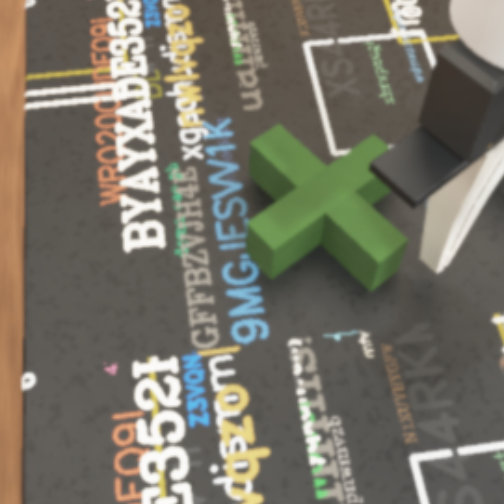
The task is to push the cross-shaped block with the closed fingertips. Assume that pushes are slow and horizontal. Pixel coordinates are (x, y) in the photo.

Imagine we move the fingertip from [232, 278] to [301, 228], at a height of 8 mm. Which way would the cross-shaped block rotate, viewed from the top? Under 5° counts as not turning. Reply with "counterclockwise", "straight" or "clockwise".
straight
